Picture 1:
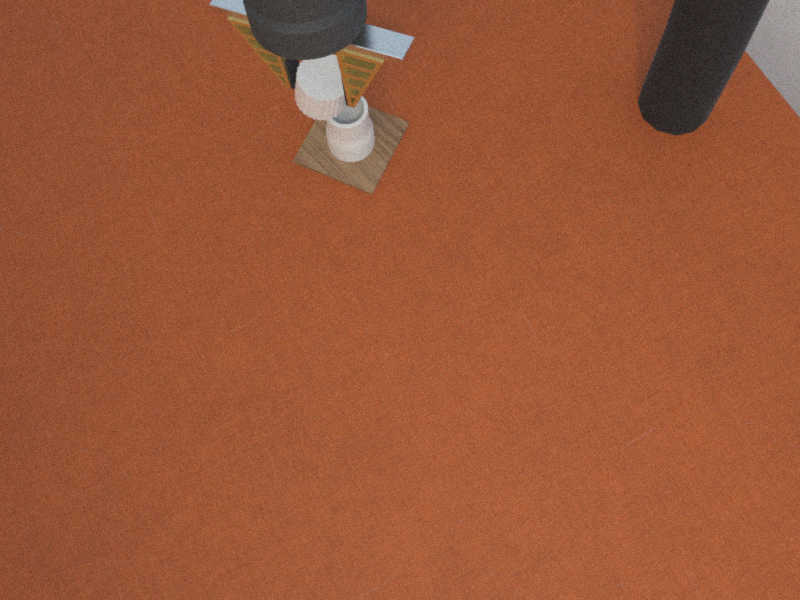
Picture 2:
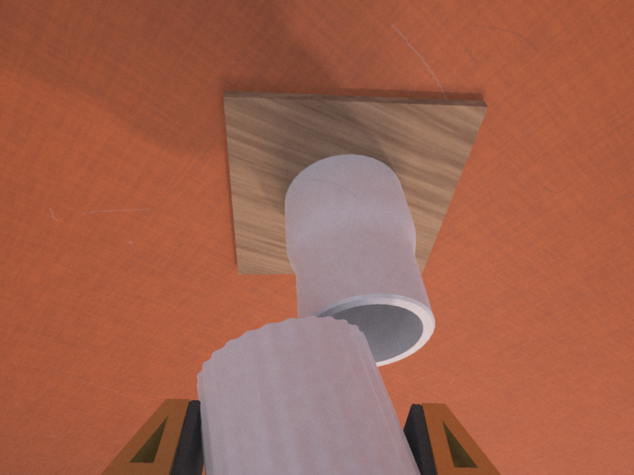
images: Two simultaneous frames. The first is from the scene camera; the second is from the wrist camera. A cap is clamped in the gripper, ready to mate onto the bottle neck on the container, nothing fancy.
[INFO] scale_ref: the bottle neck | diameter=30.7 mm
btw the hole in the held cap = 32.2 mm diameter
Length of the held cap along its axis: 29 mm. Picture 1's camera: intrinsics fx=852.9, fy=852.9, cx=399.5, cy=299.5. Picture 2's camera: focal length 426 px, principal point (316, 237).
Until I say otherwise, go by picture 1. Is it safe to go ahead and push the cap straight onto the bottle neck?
No. Swing the cap's tail end 9° to the left and 7° away from the viewer, pivoting on its leading end. Move the cap 16.0 mm to the right and 9.2 mm toward the viewer. Then guide it straight on.
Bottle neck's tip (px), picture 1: (346, 108)
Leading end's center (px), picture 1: (320, 96)
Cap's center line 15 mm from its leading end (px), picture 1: (322, 86)
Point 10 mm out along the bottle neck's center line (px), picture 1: (345, 100)
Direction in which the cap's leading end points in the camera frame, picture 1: [-0.16, 0.24, 0.96]
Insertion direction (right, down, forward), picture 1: [0.02, 0.33, 0.94]
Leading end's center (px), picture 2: (285, 366)
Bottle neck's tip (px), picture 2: (367, 337)
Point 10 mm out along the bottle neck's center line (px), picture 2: (374, 379)
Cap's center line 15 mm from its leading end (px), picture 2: (302, 438)
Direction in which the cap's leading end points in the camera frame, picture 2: [-0.27, -0.70, 0.66]
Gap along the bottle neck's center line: 5.7 mm
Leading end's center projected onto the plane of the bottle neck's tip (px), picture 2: (284, 342)
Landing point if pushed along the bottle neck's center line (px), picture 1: (321, 101)
